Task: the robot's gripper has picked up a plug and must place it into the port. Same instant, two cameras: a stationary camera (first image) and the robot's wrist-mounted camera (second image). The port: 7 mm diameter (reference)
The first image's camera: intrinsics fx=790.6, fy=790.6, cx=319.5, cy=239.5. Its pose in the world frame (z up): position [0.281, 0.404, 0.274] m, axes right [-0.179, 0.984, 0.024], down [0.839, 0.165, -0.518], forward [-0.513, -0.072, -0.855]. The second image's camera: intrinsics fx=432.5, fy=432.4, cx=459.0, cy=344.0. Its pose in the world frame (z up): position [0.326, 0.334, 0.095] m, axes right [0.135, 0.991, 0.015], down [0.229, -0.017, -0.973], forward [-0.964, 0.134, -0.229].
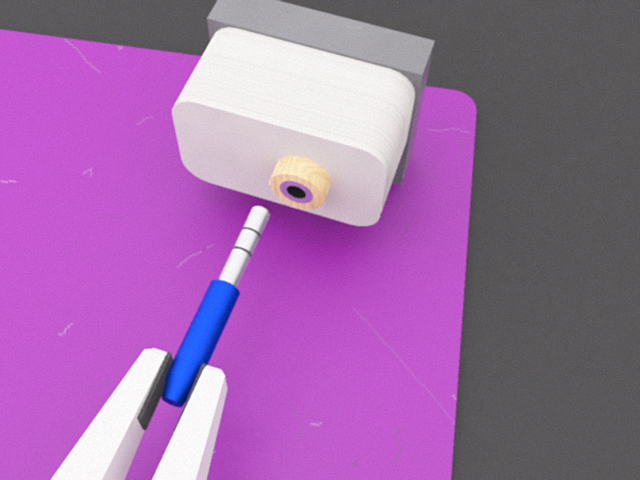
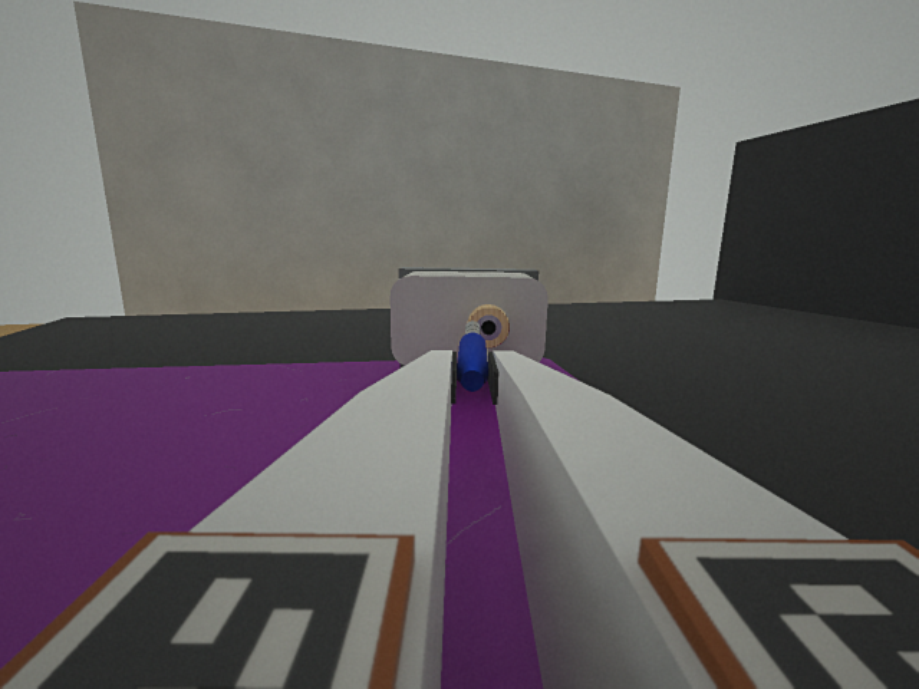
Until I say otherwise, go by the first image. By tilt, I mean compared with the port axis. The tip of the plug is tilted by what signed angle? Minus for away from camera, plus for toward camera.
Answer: +1.8°

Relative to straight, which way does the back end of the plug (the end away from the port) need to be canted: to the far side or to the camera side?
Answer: Camera side

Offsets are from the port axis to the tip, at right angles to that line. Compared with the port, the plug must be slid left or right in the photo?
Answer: Right

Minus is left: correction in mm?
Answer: 8 mm

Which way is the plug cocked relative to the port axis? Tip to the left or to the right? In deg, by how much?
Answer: right, 0.8°
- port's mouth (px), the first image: (296, 192)
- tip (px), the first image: (261, 210)
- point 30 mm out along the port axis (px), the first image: (264, 266)
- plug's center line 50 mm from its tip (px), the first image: (198, 345)
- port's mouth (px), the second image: (488, 327)
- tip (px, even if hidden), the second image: (472, 327)
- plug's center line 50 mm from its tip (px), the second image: (472, 361)
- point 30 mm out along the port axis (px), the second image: (492, 342)
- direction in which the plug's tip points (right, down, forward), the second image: [0.03, -0.26, 0.97]
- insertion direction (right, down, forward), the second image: [0.01, -0.23, 0.97]
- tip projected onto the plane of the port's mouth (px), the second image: (472, 322)
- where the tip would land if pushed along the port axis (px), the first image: (274, 181)

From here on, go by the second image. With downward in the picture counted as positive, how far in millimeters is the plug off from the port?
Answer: -2 mm

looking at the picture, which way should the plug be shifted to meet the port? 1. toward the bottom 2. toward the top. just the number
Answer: 1
